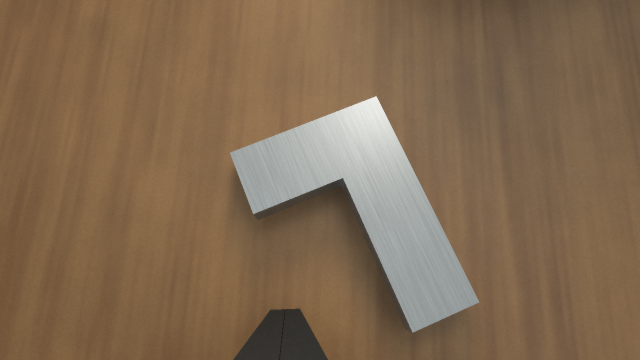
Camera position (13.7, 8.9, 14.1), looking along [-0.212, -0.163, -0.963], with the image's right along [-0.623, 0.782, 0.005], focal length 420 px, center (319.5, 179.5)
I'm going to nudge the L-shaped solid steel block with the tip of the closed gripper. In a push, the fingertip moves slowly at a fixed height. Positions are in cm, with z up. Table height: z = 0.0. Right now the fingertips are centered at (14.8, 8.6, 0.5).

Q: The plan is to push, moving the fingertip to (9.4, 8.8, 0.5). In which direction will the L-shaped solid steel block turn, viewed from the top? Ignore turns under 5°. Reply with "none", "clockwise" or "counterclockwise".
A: counterclockwise

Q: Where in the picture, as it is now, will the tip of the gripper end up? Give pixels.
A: (394, 189)

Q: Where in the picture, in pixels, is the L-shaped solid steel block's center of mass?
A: (359, 197)

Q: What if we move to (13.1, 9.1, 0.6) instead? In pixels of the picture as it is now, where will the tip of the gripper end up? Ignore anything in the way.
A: (333, 286)
